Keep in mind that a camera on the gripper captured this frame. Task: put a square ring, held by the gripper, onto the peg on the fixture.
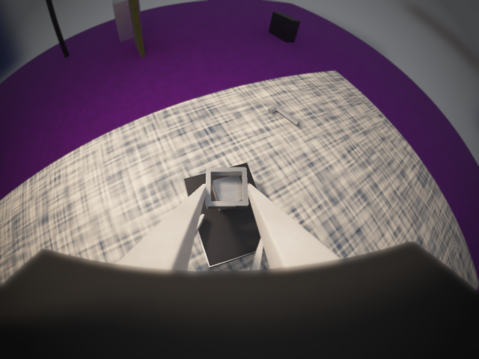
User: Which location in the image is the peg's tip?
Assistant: (229, 189)
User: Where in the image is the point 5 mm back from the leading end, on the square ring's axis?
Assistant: (226, 186)
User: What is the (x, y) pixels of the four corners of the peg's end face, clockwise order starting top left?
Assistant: (212, 180), (238, 173), (247, 198), (220, 205)
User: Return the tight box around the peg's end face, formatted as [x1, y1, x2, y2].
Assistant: [212, 173, 247, 205]
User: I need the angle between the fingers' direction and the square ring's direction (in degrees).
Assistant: 40°
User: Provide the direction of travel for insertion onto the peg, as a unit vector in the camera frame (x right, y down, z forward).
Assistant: [-0.16, 0.35, 0.92]
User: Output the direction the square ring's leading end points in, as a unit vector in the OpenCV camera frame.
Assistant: [-0.05, 0.43, 0.90]
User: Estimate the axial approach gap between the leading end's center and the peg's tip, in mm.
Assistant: 3 mm
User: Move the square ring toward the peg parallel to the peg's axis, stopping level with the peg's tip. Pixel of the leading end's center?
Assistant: (226, 191)
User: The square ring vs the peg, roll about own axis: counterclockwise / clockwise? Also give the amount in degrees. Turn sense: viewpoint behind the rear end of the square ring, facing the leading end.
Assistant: clockwise, 17°
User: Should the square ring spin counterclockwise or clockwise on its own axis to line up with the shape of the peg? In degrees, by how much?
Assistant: counterclockwise, 17°
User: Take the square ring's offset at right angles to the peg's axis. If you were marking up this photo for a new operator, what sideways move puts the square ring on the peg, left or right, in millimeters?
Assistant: Right, 2 mm
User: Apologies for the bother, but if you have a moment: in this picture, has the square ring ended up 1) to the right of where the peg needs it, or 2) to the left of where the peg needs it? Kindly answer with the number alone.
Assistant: 2
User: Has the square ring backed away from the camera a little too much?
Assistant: No
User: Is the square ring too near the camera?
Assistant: Yes
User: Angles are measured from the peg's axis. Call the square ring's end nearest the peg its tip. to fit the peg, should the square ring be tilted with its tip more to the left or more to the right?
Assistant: left
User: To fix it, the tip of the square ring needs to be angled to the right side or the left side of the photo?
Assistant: It needs to be angled to the left side.
